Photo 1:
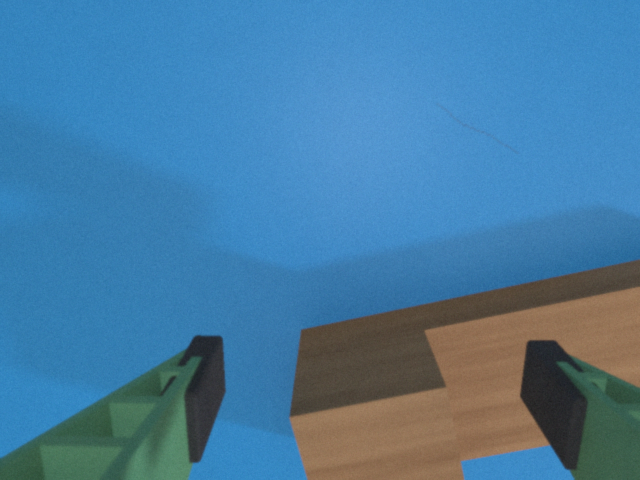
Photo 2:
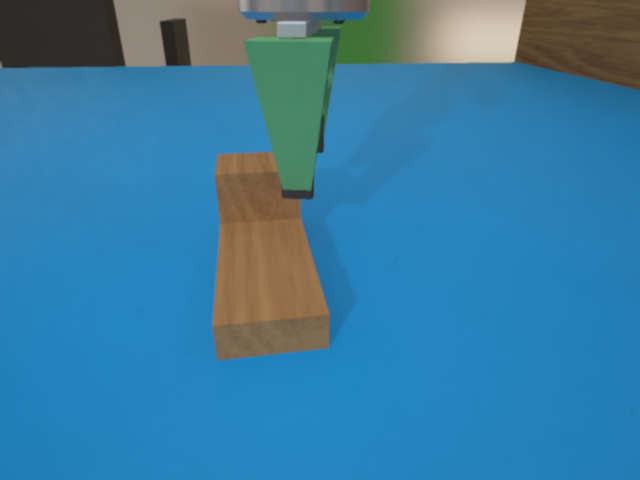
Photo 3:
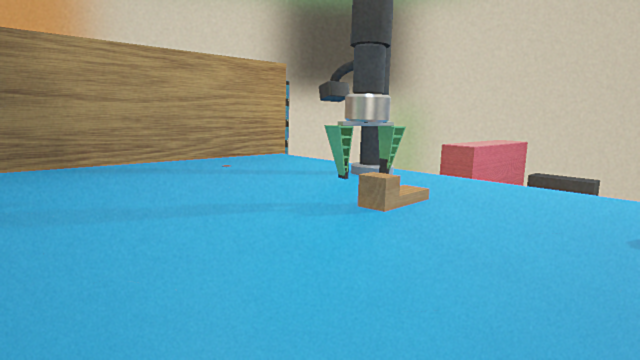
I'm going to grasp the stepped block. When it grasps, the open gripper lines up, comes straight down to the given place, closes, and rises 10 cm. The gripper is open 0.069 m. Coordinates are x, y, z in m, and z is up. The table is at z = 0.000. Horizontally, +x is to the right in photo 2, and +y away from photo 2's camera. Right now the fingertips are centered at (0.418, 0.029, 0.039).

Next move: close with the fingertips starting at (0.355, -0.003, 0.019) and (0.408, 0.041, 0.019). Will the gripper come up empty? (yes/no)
yes
